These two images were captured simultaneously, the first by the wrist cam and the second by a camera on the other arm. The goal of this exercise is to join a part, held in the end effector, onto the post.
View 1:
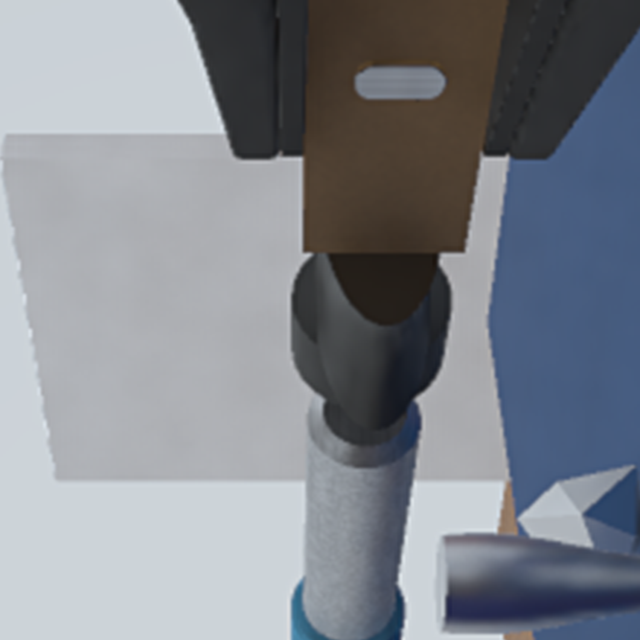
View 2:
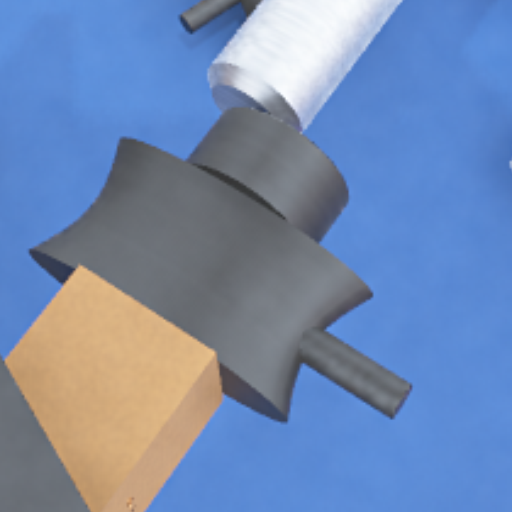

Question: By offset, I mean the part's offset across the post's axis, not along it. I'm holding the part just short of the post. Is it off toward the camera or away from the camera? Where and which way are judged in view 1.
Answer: It's off away from the camera.
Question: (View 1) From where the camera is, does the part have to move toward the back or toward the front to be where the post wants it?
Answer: front
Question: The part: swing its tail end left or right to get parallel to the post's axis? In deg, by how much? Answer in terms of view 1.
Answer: 0.0°
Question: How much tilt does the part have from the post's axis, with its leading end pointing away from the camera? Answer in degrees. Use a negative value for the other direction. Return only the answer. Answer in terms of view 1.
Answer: 0.0
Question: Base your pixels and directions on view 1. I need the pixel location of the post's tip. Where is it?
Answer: (365, 410)
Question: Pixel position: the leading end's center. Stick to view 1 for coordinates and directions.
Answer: (367, 348)
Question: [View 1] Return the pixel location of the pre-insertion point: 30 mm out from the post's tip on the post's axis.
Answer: (382, 208)
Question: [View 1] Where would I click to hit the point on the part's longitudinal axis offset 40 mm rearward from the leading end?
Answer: (393, 37)
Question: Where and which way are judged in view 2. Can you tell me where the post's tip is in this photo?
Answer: (245, 113)
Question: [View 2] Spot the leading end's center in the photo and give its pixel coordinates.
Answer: (285, 158)
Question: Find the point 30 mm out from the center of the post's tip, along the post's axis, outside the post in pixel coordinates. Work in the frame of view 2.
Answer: (78, 329)
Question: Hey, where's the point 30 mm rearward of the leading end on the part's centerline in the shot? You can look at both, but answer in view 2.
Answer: (118, 381)
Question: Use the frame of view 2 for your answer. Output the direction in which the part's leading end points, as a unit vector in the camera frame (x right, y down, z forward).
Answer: [0.56, -0.74, 0.37]
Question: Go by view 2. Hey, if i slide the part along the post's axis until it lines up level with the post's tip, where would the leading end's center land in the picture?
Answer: (296, 143)
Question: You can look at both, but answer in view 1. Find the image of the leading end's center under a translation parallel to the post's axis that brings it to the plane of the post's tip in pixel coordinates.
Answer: (366, 360)
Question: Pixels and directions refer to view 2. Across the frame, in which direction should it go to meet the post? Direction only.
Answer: left
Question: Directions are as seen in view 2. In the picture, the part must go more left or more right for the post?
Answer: More left
